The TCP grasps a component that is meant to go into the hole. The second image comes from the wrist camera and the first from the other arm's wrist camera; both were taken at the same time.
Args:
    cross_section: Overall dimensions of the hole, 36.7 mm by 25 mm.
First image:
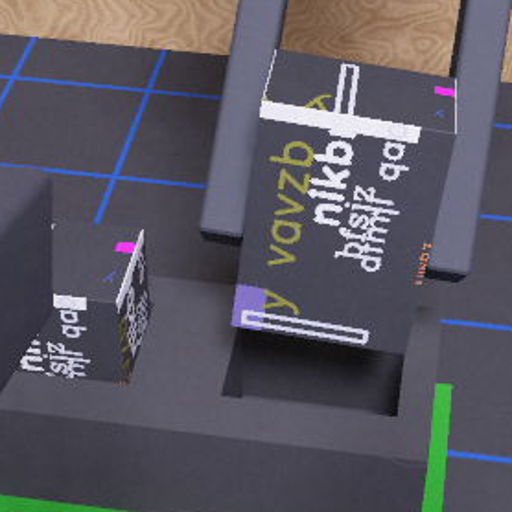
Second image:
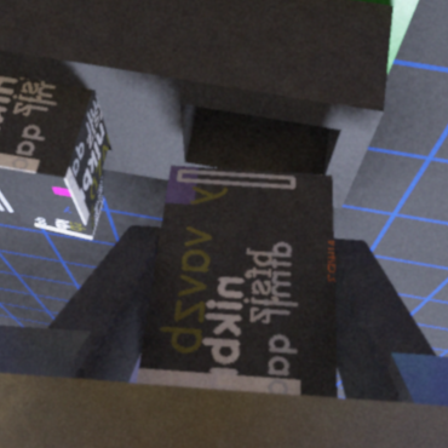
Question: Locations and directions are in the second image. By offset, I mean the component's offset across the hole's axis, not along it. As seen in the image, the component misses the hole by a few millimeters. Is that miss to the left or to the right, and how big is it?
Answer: To the right, 1 mm
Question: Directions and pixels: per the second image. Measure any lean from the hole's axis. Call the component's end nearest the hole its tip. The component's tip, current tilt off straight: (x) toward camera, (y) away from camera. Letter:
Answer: y
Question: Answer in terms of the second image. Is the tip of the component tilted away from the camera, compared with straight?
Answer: Yes
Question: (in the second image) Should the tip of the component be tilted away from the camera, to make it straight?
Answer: No
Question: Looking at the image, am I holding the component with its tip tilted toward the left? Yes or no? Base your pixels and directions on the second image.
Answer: Yes
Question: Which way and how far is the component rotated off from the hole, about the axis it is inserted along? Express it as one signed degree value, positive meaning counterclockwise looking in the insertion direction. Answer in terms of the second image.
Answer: +2°
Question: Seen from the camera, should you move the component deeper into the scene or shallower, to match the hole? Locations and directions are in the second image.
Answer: Deeper
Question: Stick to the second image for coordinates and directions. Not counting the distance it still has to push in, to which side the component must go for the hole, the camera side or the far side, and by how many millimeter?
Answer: To the far side, 1 mm.
